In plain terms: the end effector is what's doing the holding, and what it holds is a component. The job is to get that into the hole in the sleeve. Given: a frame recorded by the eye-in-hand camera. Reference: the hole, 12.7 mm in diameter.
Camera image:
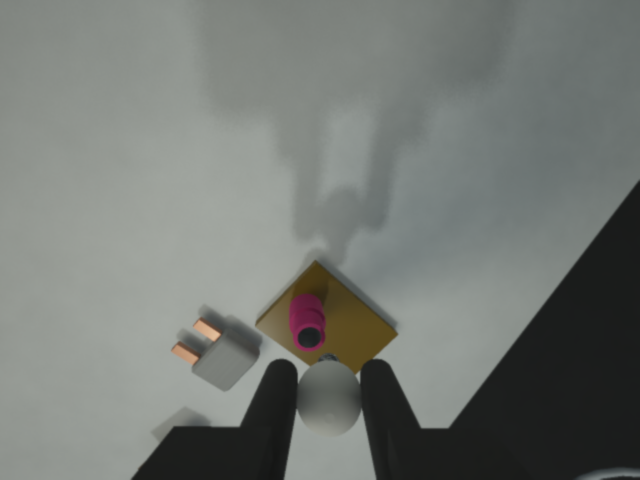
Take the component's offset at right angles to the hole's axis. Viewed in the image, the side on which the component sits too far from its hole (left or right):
Right
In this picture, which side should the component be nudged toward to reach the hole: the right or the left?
It should be nudged toward the left.
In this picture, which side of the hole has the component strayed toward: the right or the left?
It has strayed toward the right.
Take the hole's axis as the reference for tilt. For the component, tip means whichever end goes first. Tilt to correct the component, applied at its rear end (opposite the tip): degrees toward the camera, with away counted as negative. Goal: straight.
-15°
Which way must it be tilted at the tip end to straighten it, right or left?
left
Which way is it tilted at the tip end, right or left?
right
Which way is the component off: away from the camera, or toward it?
away
